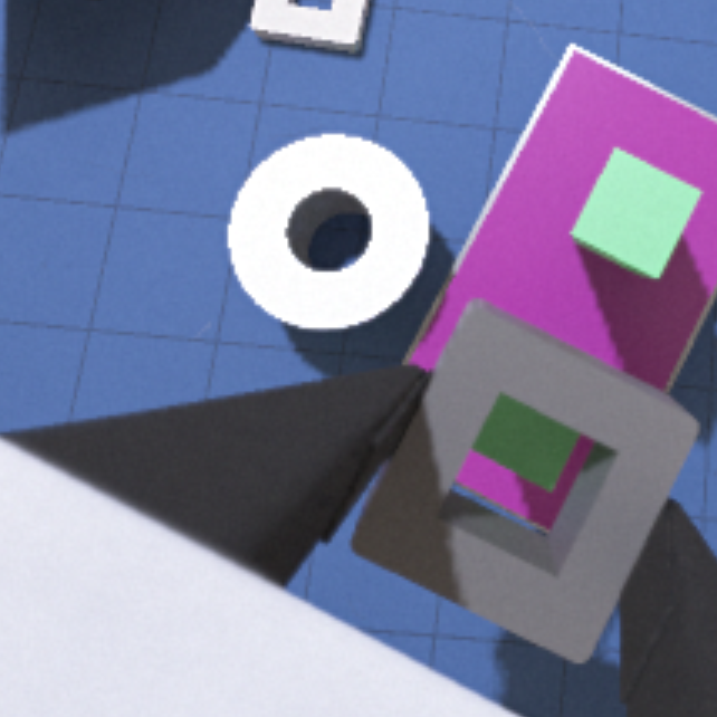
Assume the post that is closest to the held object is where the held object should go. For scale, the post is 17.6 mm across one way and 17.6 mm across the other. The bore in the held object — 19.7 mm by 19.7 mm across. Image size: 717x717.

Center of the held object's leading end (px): (521, 454)
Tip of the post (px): (530, 422)
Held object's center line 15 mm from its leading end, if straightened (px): (516, 472)
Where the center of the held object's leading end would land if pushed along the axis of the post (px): (526, 440)
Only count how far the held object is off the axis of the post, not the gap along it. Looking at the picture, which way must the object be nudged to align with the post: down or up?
Up
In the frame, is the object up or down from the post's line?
It's down from the line in the frame.
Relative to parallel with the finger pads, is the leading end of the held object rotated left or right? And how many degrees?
Left, 5°
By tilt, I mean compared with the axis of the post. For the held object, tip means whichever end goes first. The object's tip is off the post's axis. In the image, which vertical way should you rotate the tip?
Down
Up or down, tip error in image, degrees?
Up 3°
